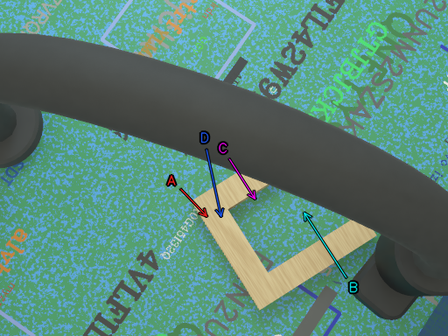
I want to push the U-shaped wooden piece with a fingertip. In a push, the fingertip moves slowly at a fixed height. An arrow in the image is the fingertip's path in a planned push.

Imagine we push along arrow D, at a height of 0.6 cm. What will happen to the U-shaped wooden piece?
It slides, and turns counterclockwise by about 15° (seen from above).
